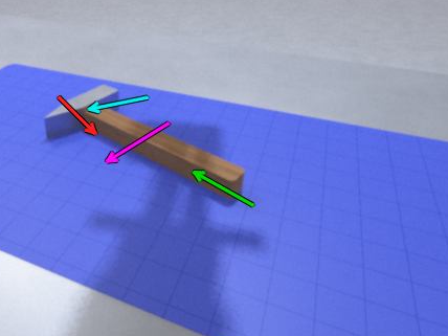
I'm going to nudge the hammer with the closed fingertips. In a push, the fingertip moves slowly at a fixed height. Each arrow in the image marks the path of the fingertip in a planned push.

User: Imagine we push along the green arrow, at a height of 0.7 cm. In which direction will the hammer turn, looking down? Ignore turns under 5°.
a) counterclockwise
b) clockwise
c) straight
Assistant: c

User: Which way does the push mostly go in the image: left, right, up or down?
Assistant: left
